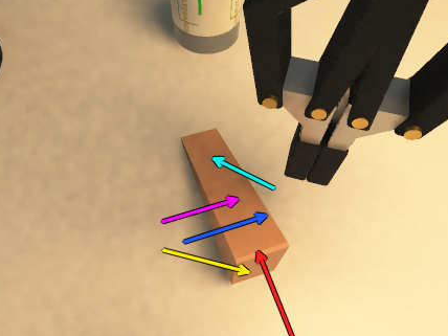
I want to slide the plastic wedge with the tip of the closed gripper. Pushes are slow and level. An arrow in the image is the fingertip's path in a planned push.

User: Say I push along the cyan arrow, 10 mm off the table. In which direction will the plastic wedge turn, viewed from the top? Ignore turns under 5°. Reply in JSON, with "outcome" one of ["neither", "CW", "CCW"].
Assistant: {"outcome": "CCW"}
